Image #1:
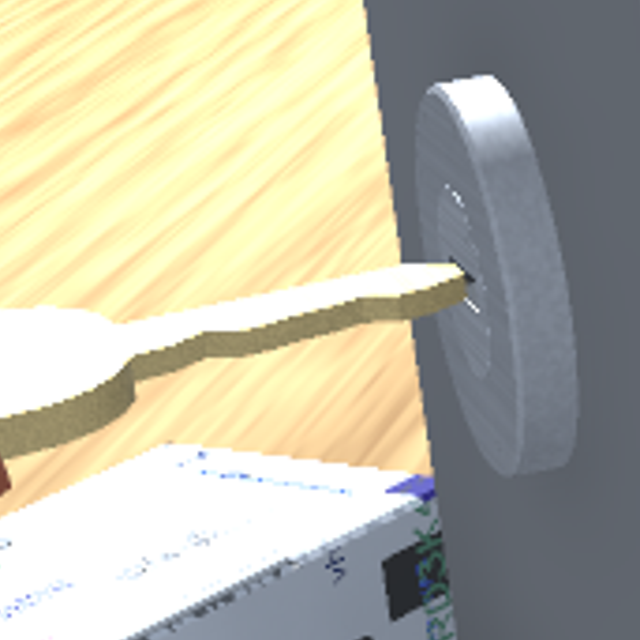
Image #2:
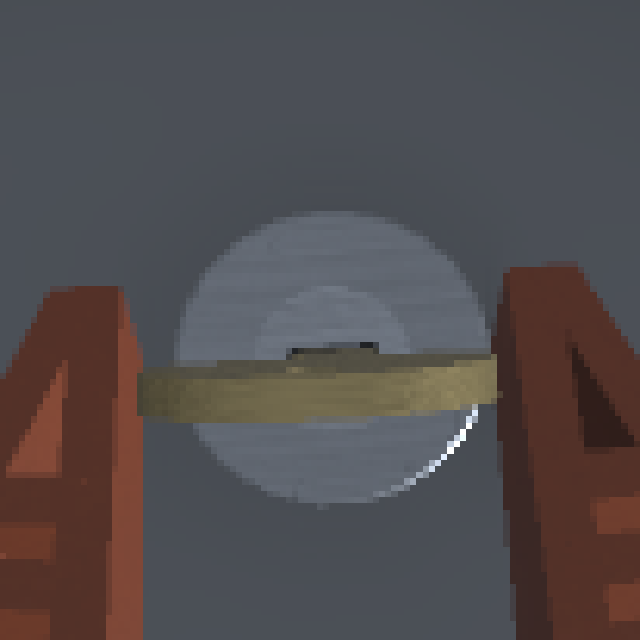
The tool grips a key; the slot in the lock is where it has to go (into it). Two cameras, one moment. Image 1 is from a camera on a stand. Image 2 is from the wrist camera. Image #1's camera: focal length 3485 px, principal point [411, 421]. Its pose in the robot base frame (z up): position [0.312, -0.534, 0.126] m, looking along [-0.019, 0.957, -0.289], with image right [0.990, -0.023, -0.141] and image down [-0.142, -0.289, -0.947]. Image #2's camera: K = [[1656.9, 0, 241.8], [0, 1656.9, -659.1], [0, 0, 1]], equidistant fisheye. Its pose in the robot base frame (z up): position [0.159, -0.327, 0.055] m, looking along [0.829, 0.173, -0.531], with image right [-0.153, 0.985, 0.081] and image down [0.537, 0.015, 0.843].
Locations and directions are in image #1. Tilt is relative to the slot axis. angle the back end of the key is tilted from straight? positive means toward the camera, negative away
+2°
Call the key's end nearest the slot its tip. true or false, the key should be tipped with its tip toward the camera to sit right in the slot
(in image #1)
true
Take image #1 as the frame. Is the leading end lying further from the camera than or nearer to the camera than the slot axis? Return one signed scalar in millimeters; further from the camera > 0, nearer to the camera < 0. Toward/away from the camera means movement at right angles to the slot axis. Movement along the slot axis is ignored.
0
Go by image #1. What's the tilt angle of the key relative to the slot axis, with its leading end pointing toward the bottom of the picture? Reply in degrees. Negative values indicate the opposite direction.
-1
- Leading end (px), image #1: [461, 282]
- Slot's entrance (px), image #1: [464, 283]
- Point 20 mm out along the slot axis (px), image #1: [186, 337]
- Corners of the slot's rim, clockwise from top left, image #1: [448, 254], [475, 279], [480, 312], [453, 286]
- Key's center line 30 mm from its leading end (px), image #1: [45, 371]
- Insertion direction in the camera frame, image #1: [0.97, -0.19, 0.17]
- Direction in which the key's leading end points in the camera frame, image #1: [0.96, -0.21, 0.20]
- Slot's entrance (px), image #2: [332, 358]
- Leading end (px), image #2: [331, 360]
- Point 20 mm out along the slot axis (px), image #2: [335, 372]
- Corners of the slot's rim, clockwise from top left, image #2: [284, 350], [377, 341], [379, 367], [287, 375]
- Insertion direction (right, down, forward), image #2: [0.04, 0.53, 0.85]
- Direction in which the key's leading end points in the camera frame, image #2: [0.08, 0.53, 0.84]
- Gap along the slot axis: 0 mm
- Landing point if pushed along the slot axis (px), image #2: [331, 360]
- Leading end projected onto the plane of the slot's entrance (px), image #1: [464, 281]
